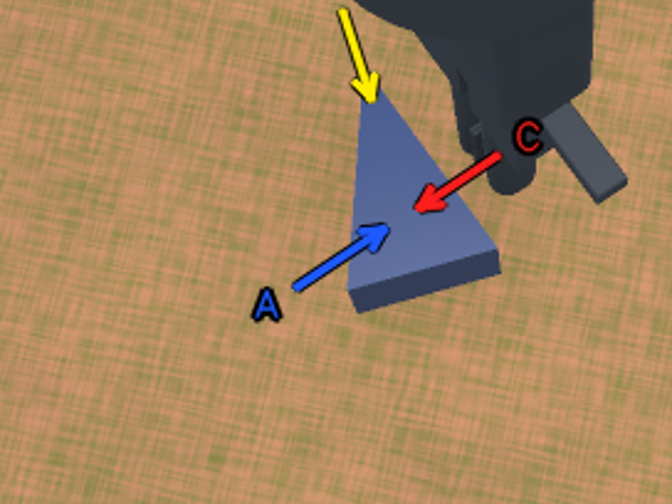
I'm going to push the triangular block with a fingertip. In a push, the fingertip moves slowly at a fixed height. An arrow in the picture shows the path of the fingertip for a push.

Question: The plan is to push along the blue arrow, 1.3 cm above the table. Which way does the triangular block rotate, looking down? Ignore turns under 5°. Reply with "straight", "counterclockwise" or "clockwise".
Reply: counterclockwise
